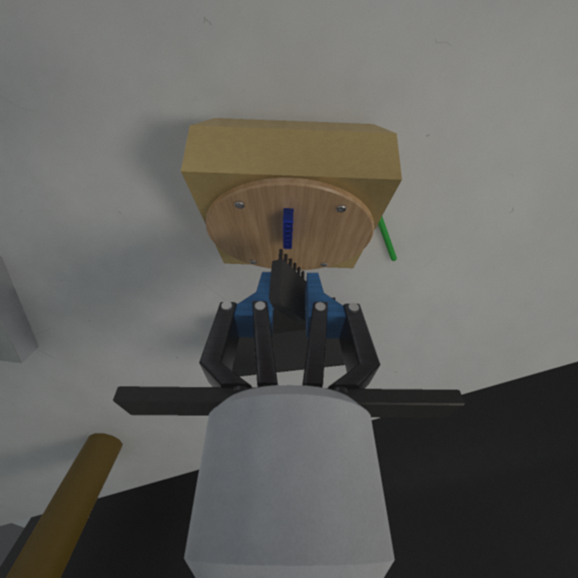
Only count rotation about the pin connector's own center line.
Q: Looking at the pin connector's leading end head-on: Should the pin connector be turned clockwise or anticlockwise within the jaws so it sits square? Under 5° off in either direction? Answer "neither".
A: Anticlockwise
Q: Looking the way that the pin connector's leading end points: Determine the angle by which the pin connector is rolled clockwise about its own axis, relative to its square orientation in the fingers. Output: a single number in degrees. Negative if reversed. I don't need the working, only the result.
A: -29.8
